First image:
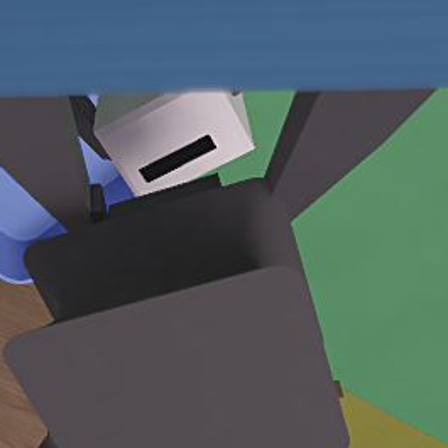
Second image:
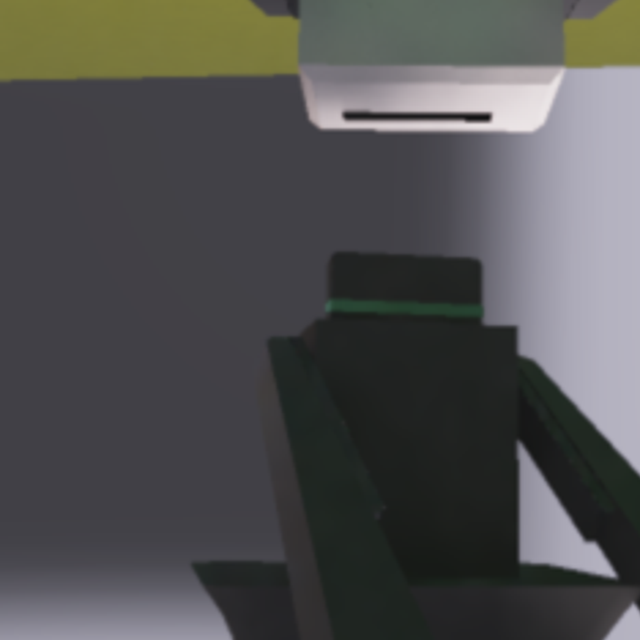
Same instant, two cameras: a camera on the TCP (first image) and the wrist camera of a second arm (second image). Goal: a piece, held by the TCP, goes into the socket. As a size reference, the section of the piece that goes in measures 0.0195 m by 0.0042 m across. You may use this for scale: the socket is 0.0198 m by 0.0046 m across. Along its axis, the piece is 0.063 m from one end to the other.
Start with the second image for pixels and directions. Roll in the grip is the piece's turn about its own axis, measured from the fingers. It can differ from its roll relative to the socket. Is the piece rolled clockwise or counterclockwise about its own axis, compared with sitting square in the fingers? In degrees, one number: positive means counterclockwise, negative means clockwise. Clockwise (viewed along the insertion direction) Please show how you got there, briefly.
Across its leading end, its midline runs from [333, 253] to [475, 260]
Square in the fingers, that would run from [340, 250] to [467, 264]
So it's rolled about 18° counterclockwise
Answer: 18

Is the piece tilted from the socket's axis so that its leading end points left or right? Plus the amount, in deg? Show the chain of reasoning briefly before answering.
Leading end at [405, 257]
30 mm back along its center line: [401, 504]
If it were straight, that would be at [403, 504]
The difference has a component of 1.7 px left
At about 8.3 px/mm, that's 1.7 / 8.3 = 0.2 mm
Its back end leans asin(0.2 / 30) = 0° that way
Answer: 0 degrees

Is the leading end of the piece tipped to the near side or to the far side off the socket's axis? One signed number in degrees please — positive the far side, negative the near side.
-1

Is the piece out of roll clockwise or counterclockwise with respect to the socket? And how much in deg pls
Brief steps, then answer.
Across its leading end, its midline runs from [333, 253] to [475, 260]
Matched to the socket, that would run from [332, 256] to [477, 258]
So it's rolled about 11° clockwise
Answer: 11 degrees clockwise

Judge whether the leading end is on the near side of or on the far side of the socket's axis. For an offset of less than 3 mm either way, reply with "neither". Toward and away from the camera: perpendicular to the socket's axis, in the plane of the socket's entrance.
neither

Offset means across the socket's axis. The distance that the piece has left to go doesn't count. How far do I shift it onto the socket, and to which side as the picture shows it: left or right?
1.4 mm to the right

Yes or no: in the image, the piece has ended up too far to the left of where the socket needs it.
Yes

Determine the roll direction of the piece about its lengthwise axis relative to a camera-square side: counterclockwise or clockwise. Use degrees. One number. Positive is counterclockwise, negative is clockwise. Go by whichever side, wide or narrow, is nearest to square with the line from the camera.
-11

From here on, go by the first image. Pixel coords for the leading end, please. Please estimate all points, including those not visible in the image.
[174, 200]

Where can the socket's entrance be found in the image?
[177, 159]

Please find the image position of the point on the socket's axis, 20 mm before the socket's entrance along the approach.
[179, 200]

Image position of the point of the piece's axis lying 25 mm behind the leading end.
[177, 265]

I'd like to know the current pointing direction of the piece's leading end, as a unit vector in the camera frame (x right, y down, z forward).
[0.01, -0.61, 0.79]

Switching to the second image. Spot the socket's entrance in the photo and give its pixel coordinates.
[417, 116]

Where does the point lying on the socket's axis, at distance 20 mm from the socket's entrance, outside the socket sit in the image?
[416, 267]

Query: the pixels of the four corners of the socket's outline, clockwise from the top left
[341, 111], [493, 112], [491, 122], [343, 121]

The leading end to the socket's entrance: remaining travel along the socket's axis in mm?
18.7 mm

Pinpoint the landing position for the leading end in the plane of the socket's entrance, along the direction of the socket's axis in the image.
[406, 117]

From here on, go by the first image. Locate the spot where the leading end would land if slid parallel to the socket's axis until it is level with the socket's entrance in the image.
[172, 162]
